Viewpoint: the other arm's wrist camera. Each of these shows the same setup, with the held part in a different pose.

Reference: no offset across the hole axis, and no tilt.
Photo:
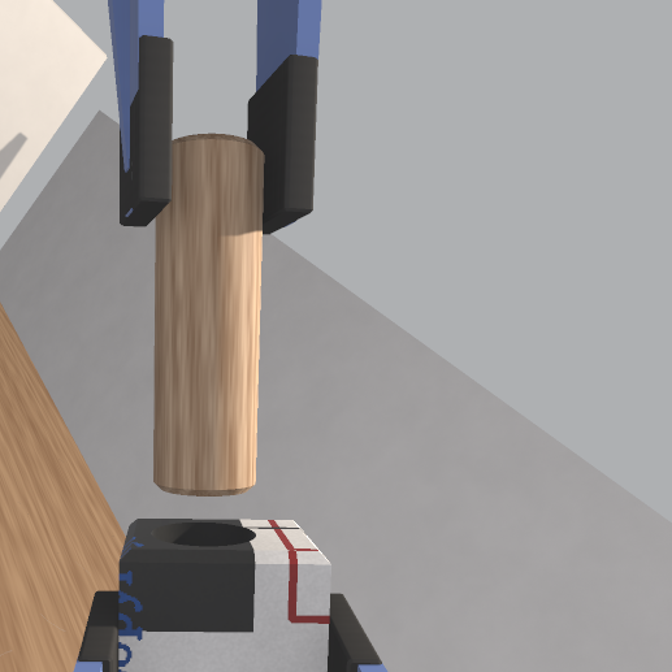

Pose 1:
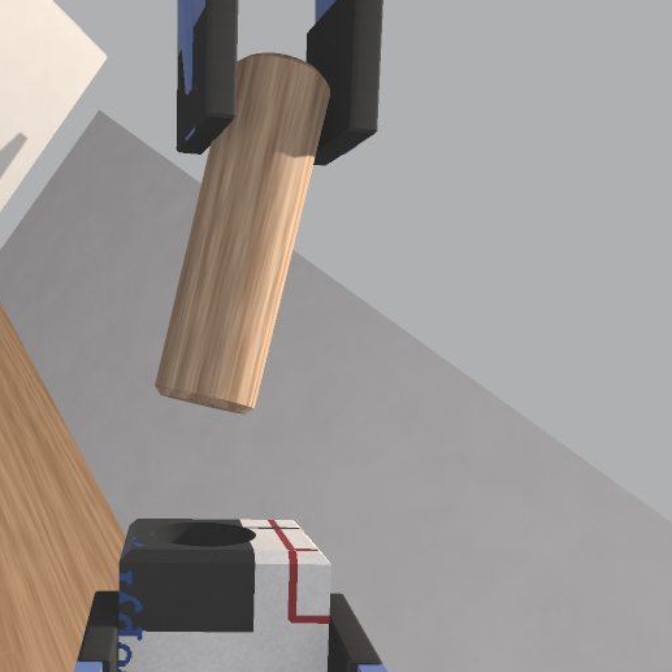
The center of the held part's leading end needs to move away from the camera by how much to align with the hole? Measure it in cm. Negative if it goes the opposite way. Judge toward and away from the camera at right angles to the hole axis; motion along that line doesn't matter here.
-0.20
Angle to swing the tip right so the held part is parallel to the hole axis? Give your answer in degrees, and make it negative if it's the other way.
12
